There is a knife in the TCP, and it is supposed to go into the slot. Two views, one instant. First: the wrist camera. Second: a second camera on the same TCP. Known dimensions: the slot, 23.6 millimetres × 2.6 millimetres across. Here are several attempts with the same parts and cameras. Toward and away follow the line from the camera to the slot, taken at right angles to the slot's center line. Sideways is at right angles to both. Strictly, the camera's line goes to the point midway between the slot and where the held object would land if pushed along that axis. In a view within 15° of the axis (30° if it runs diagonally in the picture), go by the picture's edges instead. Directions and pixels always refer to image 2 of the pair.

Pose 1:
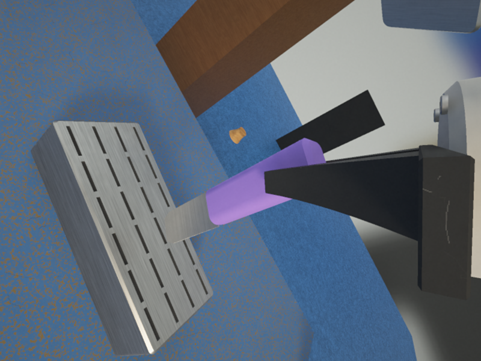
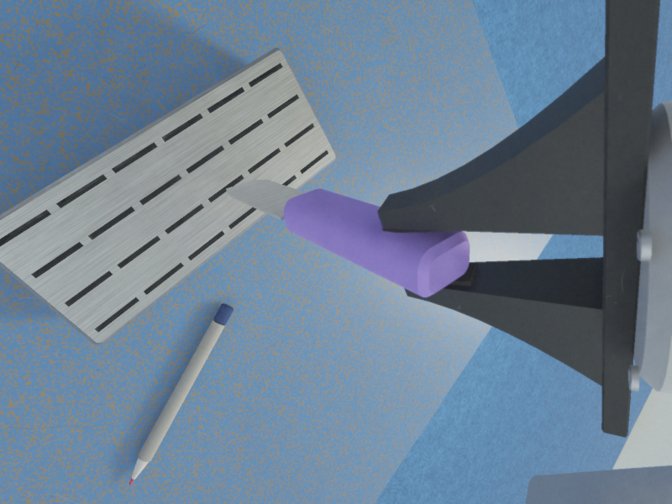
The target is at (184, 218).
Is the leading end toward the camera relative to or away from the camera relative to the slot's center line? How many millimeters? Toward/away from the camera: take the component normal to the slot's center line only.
away, 16.3 mm
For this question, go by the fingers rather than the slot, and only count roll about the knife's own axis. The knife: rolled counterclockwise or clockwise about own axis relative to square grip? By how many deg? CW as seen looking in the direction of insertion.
clockwise, 14.1 degrees
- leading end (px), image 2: (241, 184)
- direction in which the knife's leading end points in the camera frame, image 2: [-0.62, -0.30, 0.73]

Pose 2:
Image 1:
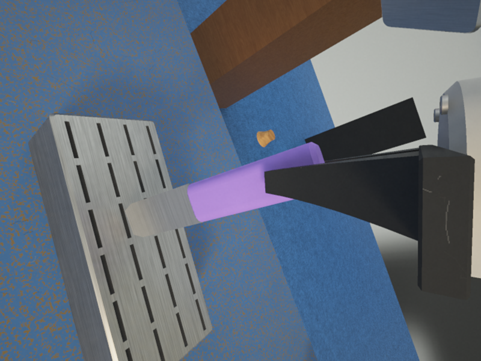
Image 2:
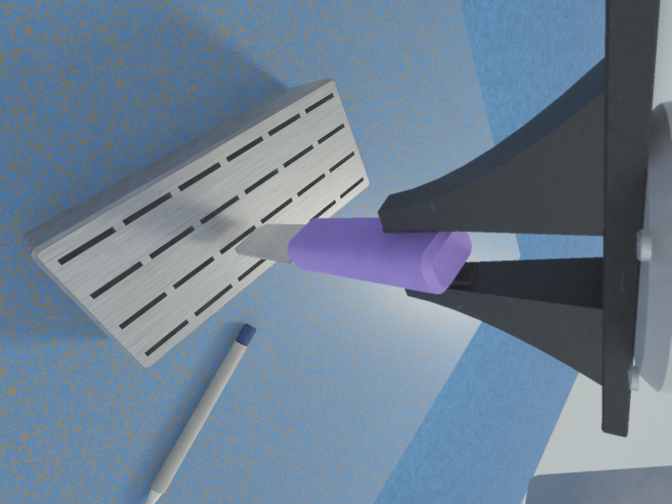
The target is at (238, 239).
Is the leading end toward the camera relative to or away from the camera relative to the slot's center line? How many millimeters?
away, 1.4 mm
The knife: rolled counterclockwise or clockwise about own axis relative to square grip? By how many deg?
counterclockwise, 5.8 degrees
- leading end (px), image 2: (246, 238)
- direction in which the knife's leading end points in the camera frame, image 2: [-0.62, -0.06, 0.78]

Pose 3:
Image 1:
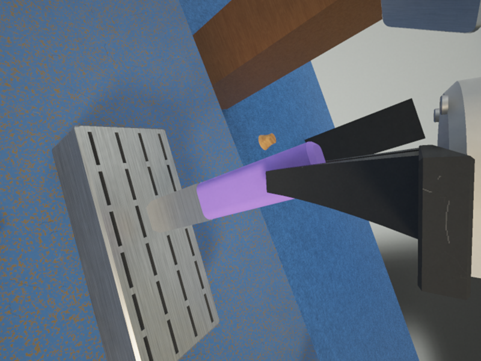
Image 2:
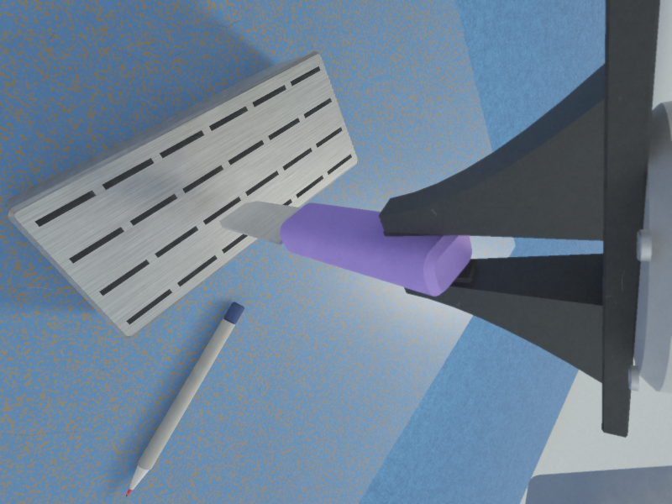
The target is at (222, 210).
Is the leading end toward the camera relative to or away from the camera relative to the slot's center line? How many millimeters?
0.0 mm
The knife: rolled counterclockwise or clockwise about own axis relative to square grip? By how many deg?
0.0 degrees
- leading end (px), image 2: (232, 212)
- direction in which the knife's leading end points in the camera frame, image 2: [-0.66, -0.18, 0.73]

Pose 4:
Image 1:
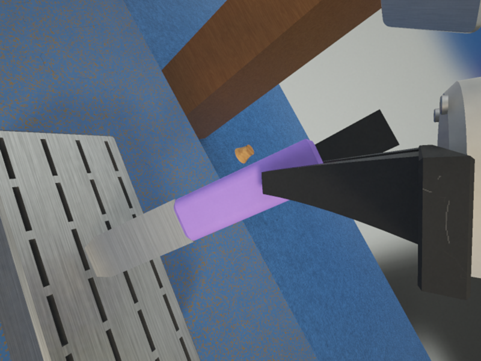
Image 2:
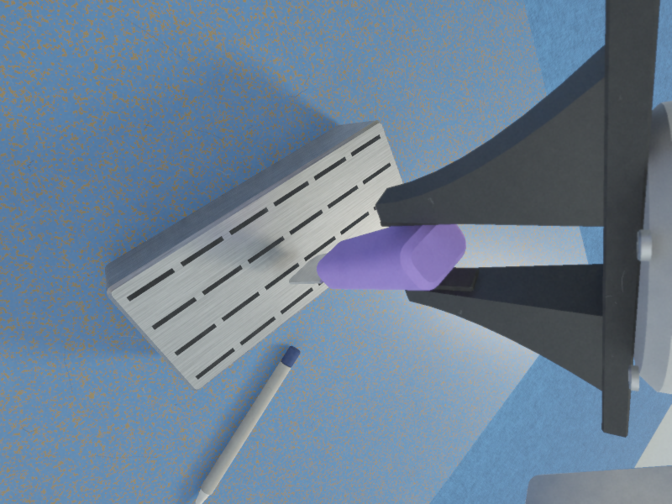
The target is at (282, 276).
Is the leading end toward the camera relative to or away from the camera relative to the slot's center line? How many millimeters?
away, 4.0 mm
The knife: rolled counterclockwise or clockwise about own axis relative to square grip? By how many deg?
counterclockwise, 6.3 degrees
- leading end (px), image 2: (300, 270)
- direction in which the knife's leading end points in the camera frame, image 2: [-0.37, 0.09, 0.92]

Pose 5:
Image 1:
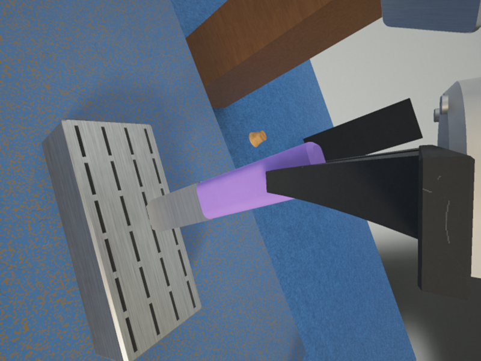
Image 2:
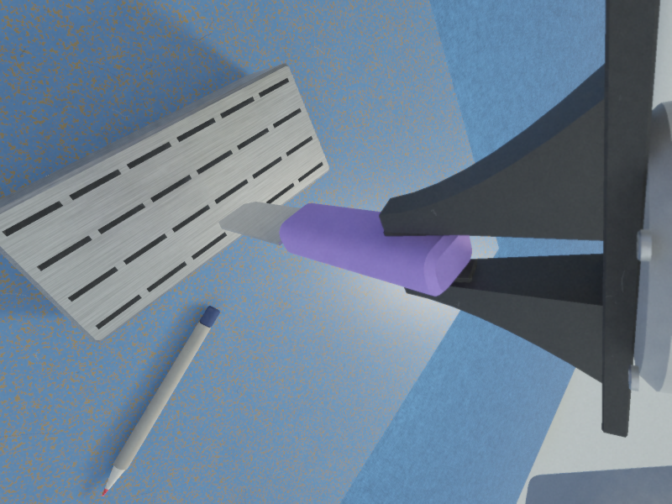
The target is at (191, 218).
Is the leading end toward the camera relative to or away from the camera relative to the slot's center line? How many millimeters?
away, 7.5 mm
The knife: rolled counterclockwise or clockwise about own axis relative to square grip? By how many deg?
0.0 degrees
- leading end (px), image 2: (231, 213)
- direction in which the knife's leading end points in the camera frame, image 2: [-0.67, -0.17, 0.72]

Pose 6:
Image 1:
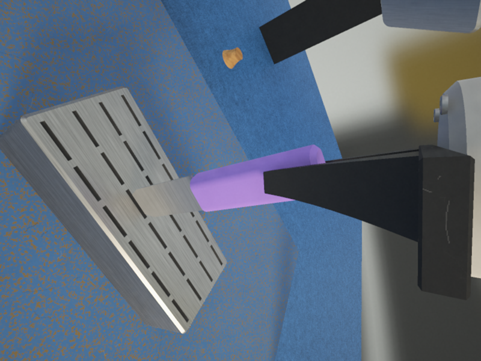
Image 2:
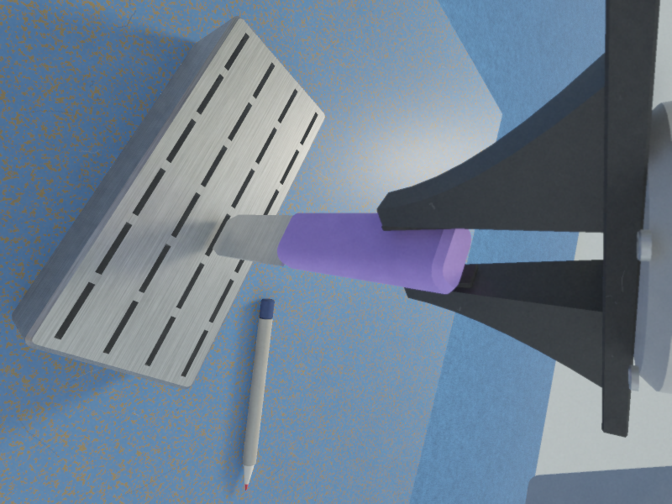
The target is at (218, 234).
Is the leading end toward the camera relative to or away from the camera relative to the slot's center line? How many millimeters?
away, 0.2 mm
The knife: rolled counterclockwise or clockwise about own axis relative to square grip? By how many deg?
counterclockwise, 24.0 degrees
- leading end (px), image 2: (220, 234)
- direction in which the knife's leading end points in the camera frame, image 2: [-0.71, -0.08, 0.70]
